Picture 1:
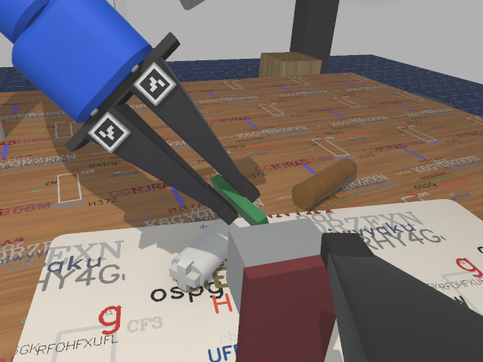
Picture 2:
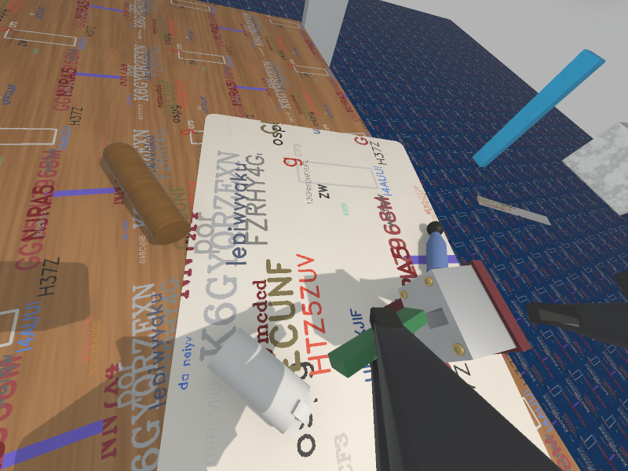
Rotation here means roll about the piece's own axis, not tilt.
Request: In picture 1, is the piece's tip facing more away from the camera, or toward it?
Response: toward

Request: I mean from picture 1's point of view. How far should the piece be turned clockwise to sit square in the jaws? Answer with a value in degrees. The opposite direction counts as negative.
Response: -22

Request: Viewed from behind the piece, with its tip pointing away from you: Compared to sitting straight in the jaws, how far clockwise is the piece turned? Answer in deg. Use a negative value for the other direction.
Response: -22

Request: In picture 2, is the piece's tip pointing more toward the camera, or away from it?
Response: away

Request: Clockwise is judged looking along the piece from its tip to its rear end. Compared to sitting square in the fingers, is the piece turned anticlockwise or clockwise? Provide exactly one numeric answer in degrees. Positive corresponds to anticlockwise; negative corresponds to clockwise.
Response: -22

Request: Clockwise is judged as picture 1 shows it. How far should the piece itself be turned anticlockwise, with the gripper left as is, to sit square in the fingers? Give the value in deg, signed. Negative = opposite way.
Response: 22
